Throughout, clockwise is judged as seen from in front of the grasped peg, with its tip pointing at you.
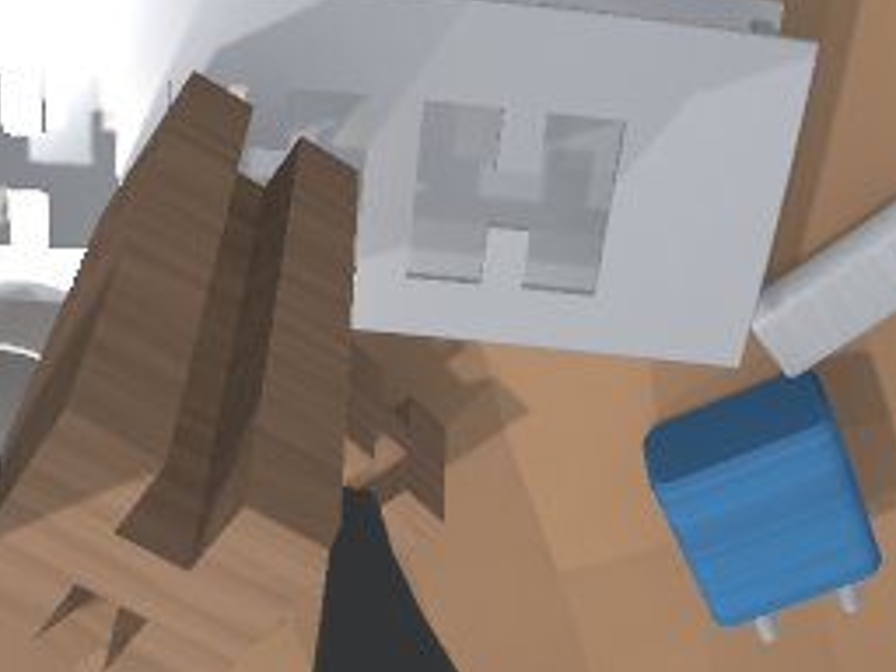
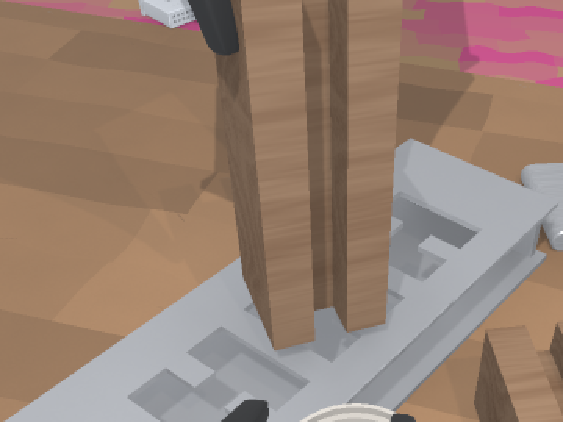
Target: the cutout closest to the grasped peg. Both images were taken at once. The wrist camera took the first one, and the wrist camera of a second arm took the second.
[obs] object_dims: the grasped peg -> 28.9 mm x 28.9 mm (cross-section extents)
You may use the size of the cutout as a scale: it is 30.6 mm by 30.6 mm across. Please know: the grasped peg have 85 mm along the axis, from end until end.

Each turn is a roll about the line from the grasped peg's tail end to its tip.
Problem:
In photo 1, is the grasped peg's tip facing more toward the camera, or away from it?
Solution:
Away

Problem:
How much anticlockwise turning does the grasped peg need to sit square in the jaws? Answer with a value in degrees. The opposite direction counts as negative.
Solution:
-30.3

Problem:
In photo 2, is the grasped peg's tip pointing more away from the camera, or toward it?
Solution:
Away

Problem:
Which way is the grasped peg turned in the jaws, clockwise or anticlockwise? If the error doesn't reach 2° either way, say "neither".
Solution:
Anticlockwise
